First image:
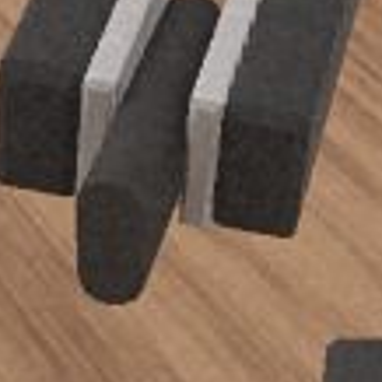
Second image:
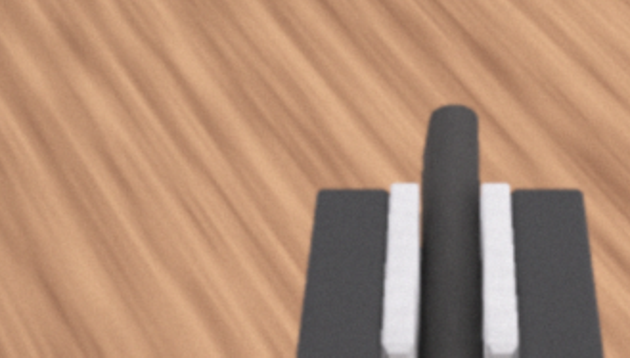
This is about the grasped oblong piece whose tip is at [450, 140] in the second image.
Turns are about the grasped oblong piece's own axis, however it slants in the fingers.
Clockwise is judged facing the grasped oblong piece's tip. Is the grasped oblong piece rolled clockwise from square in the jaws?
No
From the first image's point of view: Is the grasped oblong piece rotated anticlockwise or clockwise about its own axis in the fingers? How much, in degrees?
8° anticlockwise
